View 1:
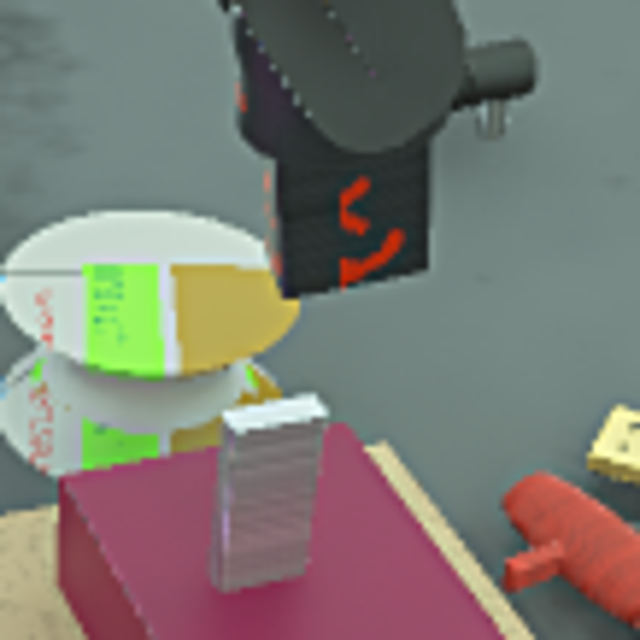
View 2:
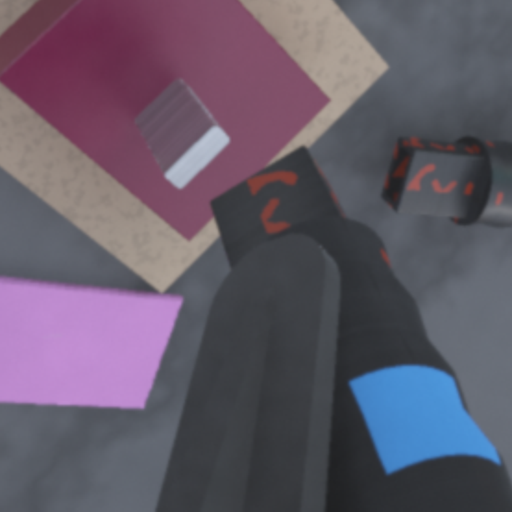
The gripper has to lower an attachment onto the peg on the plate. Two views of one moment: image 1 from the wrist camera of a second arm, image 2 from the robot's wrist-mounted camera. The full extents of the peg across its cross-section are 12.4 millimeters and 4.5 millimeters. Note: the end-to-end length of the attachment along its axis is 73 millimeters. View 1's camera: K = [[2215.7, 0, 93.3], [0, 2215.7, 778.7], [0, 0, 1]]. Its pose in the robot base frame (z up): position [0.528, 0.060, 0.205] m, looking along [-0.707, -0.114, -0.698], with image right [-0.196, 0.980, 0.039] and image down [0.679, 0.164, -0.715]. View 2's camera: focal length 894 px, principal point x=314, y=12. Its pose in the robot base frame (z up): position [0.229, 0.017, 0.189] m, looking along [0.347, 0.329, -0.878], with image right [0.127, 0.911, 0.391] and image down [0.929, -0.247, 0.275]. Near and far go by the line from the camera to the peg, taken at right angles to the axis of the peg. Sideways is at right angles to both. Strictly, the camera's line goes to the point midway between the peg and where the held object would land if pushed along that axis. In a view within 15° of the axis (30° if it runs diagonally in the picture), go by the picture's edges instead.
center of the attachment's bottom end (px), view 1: x=346, y=262
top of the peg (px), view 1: x=274, y=413
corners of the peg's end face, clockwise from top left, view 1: x=220, y=411, x=313, y=394, x=329, y=415, x=234, y=432
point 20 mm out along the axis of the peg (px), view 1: x=291, y=268
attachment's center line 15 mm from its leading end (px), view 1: x=344, y=153
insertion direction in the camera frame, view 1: [-0.04, 0.72, 0.70]
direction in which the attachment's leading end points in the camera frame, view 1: [0.11, 0.62, 0.78]
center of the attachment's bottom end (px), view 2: x=269, y=190
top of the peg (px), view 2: x=197, y=157
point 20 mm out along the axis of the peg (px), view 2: x=233, y=210
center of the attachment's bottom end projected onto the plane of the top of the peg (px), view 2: x=228, y=138
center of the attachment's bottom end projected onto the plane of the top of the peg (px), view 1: x=326, y=412

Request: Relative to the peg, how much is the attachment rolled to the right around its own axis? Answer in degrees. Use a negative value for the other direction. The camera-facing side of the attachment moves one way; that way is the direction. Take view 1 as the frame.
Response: -10

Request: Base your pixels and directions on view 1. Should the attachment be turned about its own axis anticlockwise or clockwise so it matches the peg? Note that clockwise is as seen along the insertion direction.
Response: anticlockwise

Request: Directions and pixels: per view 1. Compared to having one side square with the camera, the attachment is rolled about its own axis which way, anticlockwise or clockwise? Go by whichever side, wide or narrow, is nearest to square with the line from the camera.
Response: anticlockwise

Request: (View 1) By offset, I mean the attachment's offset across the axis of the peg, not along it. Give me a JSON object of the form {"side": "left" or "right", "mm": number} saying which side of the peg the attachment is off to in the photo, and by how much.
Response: {"side": "right", "mm": 6.2}

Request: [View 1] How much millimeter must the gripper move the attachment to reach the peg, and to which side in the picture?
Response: 6.2 mm to the left

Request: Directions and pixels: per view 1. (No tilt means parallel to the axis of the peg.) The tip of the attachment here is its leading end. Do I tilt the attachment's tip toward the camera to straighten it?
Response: Yes.

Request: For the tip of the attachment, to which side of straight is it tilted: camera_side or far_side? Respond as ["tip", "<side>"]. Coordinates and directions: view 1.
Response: ["tip", "far_side"]

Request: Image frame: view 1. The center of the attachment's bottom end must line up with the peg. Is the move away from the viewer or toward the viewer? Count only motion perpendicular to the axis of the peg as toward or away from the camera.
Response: toward

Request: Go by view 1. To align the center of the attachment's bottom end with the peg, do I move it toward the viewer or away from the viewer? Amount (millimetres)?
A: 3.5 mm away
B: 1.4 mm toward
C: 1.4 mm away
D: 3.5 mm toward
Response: B

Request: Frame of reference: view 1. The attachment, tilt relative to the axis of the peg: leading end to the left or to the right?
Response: right

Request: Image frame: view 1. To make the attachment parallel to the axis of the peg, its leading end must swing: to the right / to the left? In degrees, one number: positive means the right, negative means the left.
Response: -7

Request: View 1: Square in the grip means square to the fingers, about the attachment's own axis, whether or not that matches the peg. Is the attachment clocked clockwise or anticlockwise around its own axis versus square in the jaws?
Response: clockwise
